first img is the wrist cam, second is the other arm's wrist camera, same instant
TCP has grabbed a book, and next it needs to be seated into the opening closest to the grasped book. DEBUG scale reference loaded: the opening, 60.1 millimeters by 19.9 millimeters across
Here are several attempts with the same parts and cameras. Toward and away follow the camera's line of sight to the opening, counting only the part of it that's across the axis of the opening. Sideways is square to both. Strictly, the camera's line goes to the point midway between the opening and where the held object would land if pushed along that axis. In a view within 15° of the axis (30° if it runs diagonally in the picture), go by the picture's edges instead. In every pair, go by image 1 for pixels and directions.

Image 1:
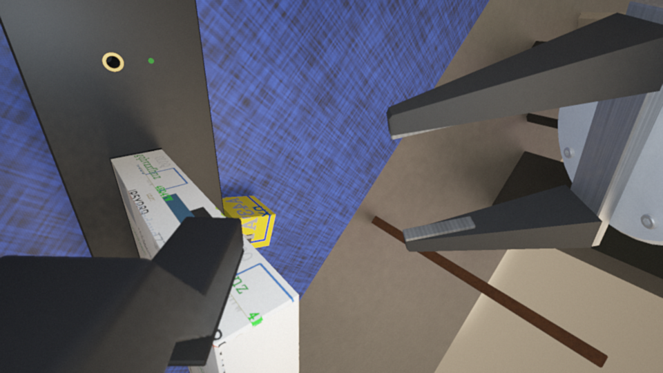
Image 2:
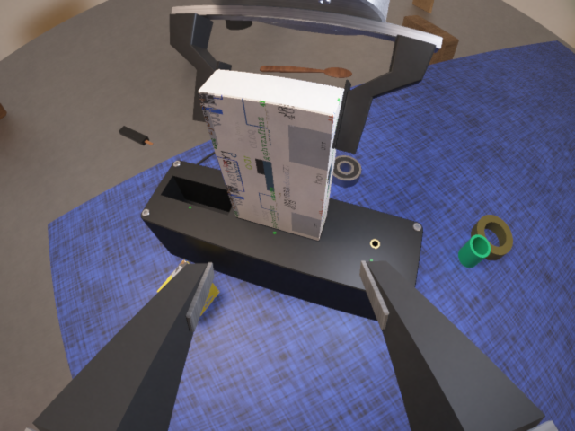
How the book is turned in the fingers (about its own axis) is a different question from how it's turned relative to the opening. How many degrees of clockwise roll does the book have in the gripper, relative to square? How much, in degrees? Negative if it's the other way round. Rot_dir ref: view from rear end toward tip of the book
0

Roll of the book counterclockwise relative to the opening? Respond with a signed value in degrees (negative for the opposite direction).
0

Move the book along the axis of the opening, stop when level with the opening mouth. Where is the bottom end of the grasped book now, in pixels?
[152, 212]

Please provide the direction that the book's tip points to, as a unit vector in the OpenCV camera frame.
[-0.65, -0.37, 0.66]

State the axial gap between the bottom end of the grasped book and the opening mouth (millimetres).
0 mm

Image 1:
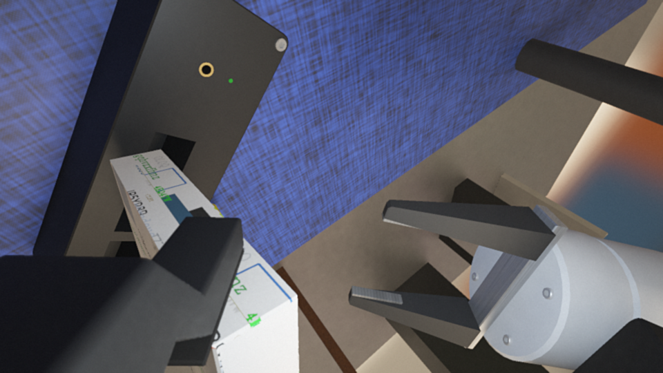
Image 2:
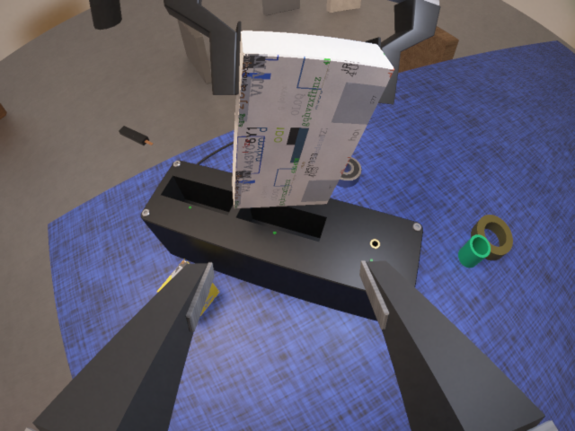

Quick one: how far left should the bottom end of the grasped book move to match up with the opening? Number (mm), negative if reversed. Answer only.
-6

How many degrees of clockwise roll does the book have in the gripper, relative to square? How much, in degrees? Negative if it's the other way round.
-1

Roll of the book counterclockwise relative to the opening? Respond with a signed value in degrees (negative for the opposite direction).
+28

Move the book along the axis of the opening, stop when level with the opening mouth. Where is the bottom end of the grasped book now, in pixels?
[142, 188]

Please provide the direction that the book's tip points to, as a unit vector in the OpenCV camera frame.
[-0.65, -0.37, 0.66]

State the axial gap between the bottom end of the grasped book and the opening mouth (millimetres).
20 mm

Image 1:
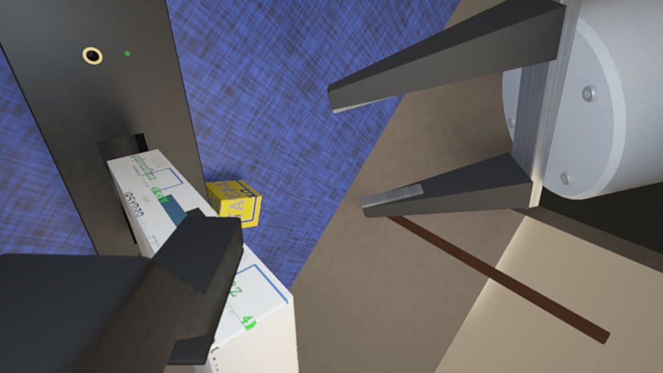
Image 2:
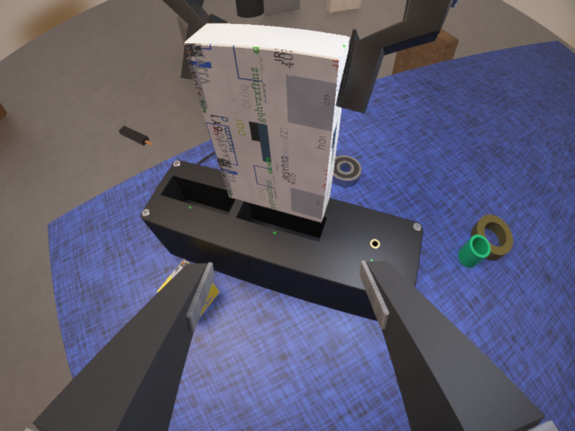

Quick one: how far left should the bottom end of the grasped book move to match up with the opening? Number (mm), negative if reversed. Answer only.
0

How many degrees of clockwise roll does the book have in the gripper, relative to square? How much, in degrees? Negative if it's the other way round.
-3

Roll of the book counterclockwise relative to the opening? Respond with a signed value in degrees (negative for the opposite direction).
0

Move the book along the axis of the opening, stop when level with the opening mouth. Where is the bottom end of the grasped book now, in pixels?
[139, 191]

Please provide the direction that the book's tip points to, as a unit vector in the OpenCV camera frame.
[-0.65, -0.37, 0.66]

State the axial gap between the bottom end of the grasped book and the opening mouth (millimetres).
25 mm

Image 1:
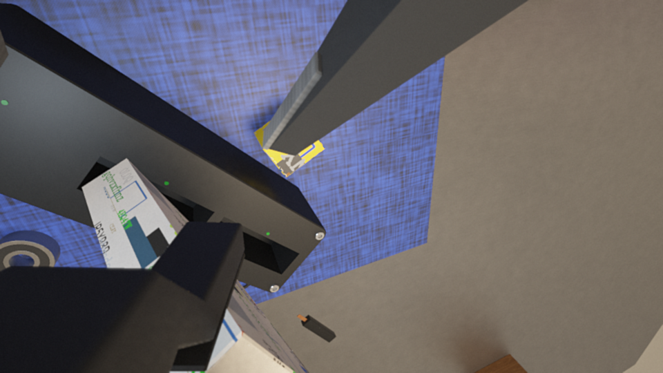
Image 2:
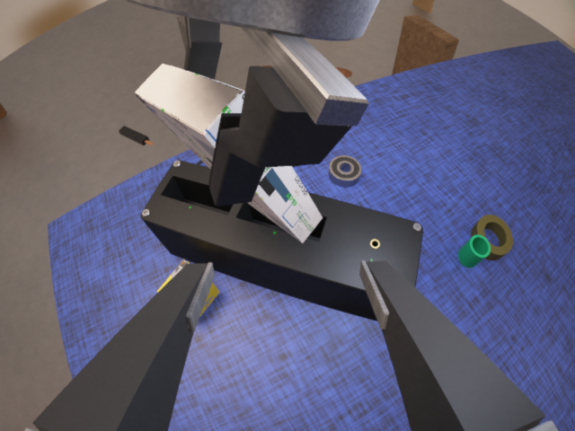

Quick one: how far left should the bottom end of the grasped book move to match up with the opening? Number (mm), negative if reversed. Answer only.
+2

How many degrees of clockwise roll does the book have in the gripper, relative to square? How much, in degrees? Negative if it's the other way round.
-25

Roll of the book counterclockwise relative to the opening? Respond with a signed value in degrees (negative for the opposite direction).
-23

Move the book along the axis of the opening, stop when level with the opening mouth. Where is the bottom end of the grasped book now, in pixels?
[156, 198]

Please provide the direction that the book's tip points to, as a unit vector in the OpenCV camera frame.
[-0.65, -0.37, 0.66]

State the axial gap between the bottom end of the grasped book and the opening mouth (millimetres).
18 mm

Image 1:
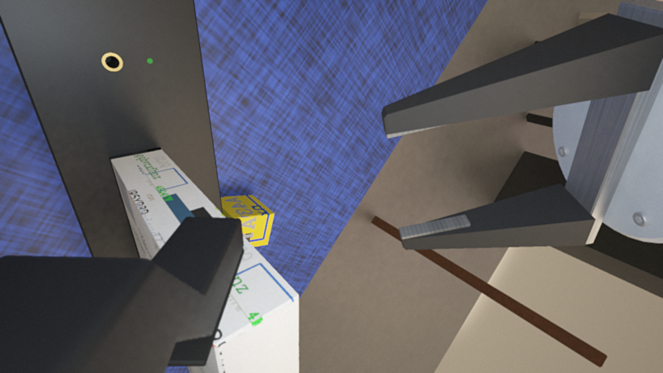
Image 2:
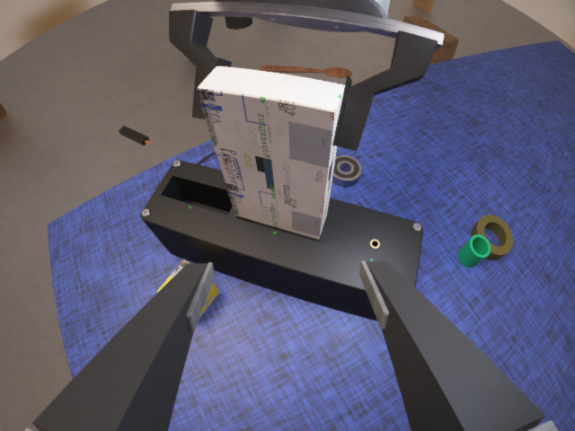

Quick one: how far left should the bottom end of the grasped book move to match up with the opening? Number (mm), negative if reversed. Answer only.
0

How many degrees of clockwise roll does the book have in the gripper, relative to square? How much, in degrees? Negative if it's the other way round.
0

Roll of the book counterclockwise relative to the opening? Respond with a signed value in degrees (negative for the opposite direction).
0

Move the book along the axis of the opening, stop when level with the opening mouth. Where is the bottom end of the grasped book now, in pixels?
[150, 210]

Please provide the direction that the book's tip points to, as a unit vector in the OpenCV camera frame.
[-0.65, -0.37, 0.66]

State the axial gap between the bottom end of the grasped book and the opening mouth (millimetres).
2 mm

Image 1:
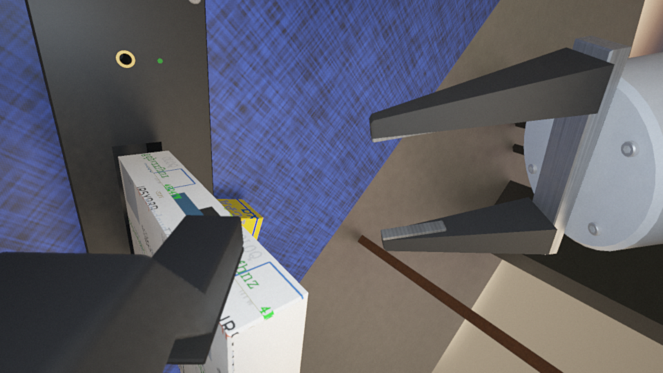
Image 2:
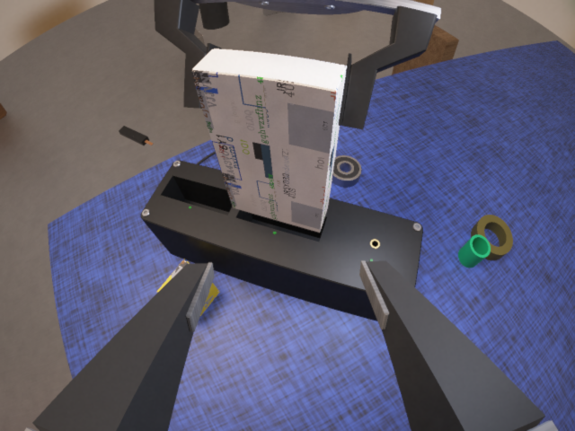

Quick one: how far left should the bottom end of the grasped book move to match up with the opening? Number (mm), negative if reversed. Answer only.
0

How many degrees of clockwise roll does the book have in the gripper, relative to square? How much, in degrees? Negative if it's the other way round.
+5

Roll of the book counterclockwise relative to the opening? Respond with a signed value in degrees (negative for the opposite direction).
0

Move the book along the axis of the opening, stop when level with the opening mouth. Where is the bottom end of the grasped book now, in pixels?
[145, 202]

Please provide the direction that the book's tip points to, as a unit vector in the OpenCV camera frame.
[-0.65, -0.37, 0.66]

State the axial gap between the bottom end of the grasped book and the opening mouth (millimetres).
12 mm
